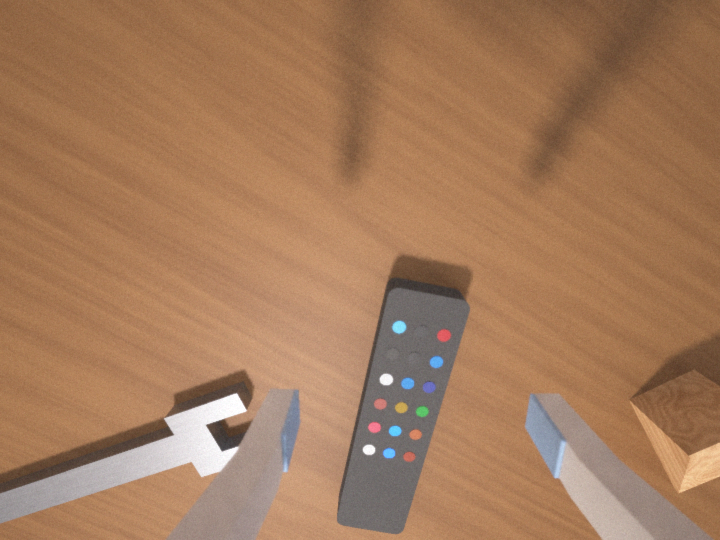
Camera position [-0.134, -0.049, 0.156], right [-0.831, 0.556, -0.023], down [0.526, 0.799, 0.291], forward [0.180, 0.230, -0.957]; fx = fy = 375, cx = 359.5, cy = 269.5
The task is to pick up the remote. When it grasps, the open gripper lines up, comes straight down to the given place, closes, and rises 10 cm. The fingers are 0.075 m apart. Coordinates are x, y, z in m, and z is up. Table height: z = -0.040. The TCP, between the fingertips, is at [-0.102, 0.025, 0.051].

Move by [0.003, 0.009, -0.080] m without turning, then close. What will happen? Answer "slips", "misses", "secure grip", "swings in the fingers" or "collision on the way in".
secure grip
